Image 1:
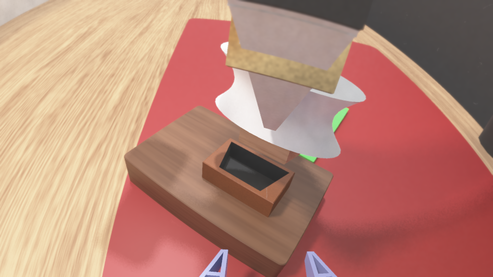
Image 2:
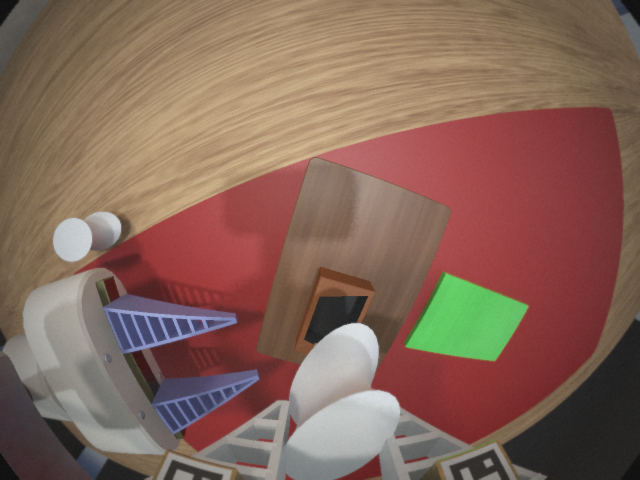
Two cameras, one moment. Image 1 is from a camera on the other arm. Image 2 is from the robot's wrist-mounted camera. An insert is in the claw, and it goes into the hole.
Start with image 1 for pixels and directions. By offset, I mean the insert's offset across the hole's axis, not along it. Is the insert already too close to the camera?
Yes

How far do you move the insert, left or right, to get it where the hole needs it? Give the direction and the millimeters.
6.4 mm left

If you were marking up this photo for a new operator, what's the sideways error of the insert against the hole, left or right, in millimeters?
Right, 6.4 mm

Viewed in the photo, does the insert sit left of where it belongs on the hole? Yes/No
No
